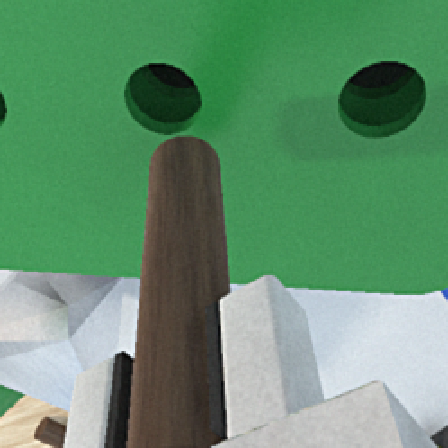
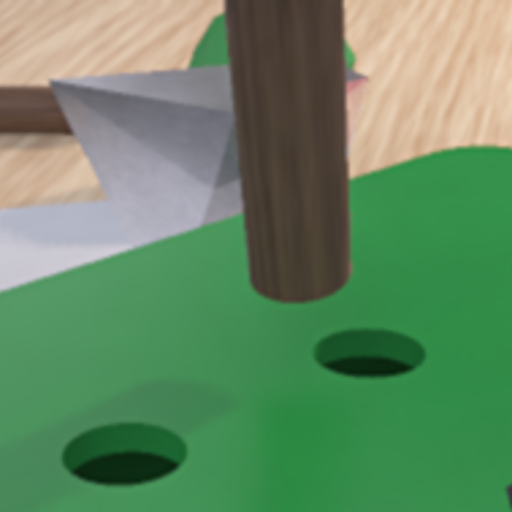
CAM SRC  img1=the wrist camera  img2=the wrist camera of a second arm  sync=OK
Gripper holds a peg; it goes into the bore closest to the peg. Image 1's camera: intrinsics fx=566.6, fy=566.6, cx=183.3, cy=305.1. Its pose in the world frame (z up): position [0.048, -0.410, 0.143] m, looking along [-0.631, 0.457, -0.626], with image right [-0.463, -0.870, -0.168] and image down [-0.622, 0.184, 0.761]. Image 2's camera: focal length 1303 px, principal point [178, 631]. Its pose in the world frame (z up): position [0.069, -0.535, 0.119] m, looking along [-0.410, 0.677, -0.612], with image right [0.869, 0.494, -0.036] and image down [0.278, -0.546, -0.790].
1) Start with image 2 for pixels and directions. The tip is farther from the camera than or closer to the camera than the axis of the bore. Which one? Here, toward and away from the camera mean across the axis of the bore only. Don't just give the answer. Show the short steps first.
Image 2: tip at [300, 273], bore at [368, 352]
Image 1: tip at [184, 167], bore at [162, 100]
Let g be the gap along the axis, d the offset away from image 2's camera, and s the offset to the right in image 2
s ≈ -11.3 mm
In image 2 it looks 11.8 mm out along the axis: 0.9 g + 0.43 d + 0.01 s = 11.8
In image 1 it looks 11.6 mm out along the axis: 0.54 g + 0.79 d - 0.28 s = 11.6
Solving: g = 12.1 mm, d = 2.4 mm
So: farther

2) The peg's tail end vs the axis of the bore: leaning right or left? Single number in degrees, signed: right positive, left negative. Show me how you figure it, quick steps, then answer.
Tip at [300, 273]
30 mm back along its center line: [288, 87]
If it were straight, that would be at [304, 72]
The difference has a component of 14.0 px left
At about 7.1 px/mm, that's 14.0 / 7.1 = 2.0 mm
Its tail end leans asin(2.0 / 30) = 4° that way, so its tip points right
So: -4

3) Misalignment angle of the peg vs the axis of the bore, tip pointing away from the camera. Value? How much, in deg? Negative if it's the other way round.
11
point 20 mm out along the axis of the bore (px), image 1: [144, 151]
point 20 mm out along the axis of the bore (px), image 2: [376, 230]
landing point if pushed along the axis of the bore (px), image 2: [298, 344]
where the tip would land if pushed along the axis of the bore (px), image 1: [193, 137]

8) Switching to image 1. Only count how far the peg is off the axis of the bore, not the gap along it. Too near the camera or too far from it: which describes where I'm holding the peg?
Too far from it.

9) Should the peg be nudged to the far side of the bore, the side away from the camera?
No
